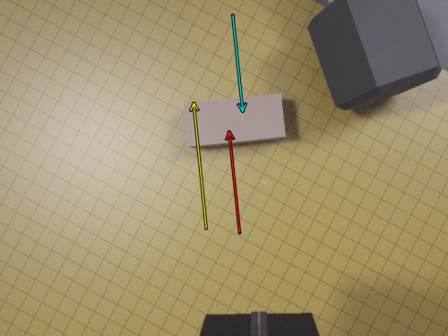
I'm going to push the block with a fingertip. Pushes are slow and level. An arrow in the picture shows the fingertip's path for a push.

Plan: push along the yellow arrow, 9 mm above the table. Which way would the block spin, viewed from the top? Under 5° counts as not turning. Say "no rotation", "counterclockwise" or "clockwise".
clockwise
